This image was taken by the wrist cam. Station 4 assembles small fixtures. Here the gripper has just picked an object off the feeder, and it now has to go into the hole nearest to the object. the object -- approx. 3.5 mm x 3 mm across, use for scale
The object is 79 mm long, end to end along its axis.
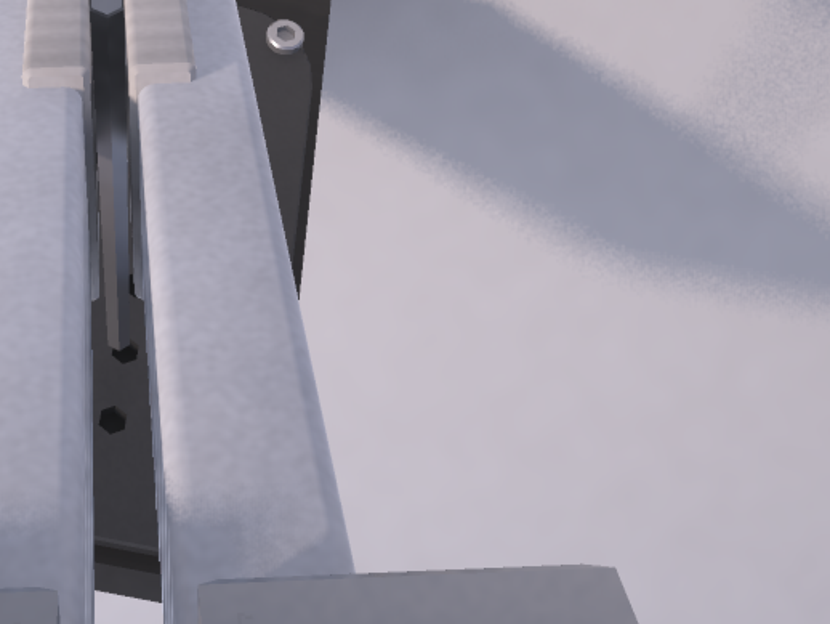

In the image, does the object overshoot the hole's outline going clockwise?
No.

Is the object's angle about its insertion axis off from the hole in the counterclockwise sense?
Yes.

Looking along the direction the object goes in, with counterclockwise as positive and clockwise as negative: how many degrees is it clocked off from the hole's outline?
12°

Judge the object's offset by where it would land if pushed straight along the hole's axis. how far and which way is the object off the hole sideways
1.1 mm left

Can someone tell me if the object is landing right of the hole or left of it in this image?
It's landing left of it.

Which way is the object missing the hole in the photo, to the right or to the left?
It's missing it to the left.

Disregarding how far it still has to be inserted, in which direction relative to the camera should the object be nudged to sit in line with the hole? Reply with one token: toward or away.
away

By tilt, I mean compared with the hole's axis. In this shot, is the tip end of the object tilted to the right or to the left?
It's tilted to the right.

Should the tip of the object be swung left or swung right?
It should be swung left.
